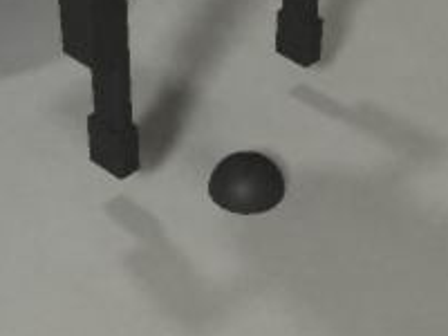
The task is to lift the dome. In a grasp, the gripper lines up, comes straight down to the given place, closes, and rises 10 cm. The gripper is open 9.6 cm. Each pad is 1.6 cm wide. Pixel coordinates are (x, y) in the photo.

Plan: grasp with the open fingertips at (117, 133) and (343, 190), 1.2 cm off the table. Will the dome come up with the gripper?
No
